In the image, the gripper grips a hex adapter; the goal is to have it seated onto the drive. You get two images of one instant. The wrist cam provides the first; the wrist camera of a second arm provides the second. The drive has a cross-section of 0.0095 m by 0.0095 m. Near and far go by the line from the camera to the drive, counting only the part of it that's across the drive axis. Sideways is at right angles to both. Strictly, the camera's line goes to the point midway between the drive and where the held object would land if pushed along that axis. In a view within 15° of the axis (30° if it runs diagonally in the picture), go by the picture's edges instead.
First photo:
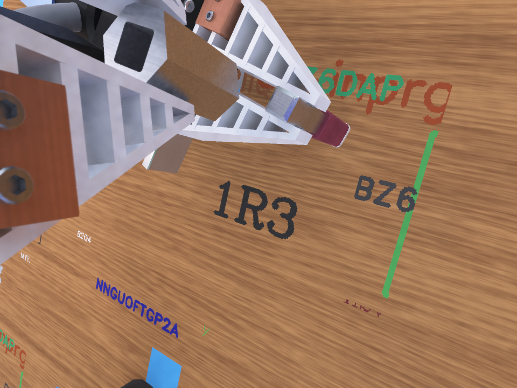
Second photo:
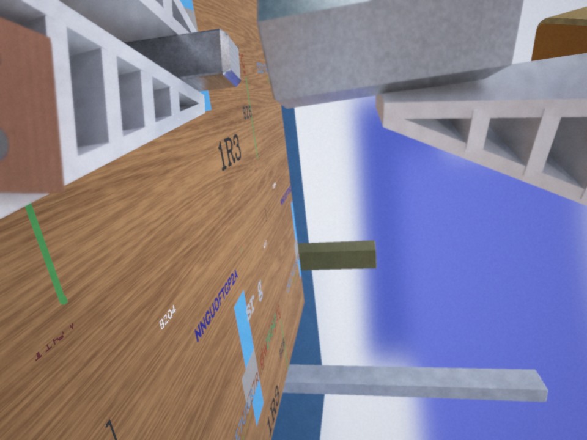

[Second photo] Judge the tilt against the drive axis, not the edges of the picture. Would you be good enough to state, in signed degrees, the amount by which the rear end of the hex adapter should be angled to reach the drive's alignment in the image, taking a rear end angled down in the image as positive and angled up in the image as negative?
+2°
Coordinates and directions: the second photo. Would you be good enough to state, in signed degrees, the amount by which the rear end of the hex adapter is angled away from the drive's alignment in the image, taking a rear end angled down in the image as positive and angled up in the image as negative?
-2°
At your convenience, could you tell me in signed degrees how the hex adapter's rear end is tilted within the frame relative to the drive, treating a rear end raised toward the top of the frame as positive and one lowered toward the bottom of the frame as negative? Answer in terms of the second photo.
+2°
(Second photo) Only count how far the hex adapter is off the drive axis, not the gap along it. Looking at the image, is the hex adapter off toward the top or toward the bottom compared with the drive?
It's off toward the top of the image.
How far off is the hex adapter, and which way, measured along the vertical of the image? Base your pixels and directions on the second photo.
1.4 mm toward the top
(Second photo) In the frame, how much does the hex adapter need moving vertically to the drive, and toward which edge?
1.4 mm, toward the bottom edge
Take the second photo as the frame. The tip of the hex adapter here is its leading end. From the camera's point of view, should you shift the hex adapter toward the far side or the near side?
The far side
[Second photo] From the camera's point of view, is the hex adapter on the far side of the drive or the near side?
The near side
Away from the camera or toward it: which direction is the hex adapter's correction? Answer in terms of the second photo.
Away from the camera.
